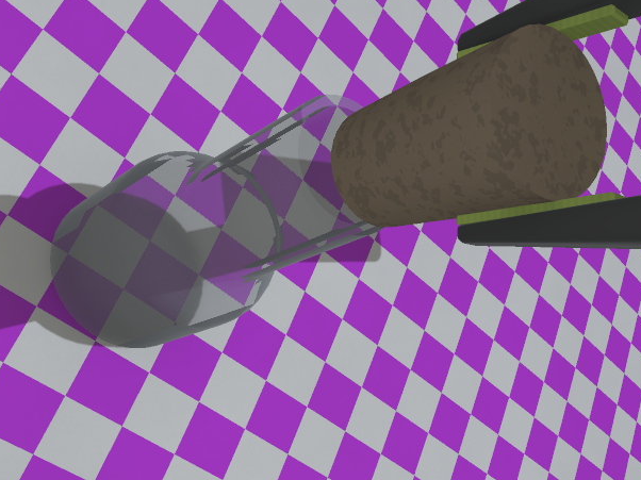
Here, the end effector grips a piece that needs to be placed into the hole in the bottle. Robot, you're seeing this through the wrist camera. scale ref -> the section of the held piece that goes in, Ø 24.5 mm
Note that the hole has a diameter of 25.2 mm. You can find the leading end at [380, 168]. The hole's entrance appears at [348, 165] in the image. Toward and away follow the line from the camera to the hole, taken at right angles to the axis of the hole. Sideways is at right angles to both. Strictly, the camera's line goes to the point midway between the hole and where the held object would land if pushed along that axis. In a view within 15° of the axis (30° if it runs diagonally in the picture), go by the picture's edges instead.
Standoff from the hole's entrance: 17.2 mm

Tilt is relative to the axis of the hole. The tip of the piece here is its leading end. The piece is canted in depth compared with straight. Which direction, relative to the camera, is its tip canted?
Away from the camera

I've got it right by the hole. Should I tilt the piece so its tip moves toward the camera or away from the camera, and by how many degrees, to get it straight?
Tip toward the camera, 7°
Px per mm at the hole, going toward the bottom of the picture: 5.0
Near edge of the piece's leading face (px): [337, 188]
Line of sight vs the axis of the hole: 43°
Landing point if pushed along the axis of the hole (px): [326, 193]
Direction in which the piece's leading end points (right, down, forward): [-0.65, 0.00, 0.76]

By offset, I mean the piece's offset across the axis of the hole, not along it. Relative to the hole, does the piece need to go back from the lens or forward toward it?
Back from the lens, 8.9 mm.

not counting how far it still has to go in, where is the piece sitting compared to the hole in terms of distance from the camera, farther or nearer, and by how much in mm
nearer, 8.9 mm

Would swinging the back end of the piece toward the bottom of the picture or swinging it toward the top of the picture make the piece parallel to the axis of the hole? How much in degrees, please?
Up, 4°

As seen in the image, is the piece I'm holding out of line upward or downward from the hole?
downward

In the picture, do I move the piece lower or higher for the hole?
Move it higher in the picture.
